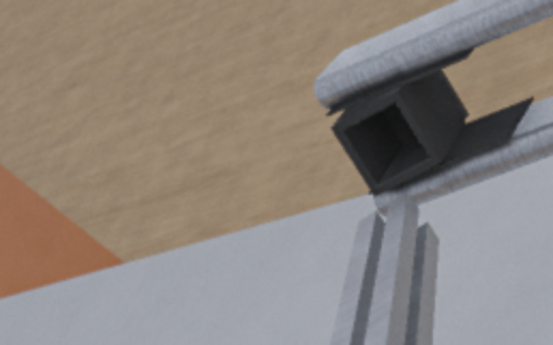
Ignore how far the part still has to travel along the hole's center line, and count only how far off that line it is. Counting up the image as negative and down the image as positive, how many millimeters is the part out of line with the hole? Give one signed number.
+10.1 mm
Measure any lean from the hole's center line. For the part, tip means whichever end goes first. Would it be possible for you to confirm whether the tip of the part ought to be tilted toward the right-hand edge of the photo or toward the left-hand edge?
It ought to be tilted toward the right-hand edge.
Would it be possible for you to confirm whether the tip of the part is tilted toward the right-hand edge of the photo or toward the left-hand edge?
It is tilted toward the left-hand edge.
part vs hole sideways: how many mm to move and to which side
5.3 mm, left
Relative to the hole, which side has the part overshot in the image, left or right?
Right
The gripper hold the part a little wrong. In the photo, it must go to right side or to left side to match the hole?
Left side
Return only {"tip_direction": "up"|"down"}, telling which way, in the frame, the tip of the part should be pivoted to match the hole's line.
{"tip_direction": "up"}
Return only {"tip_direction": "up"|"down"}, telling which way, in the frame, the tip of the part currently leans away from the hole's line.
{"tip_direction": "down"}
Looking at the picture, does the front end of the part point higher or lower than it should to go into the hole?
lower
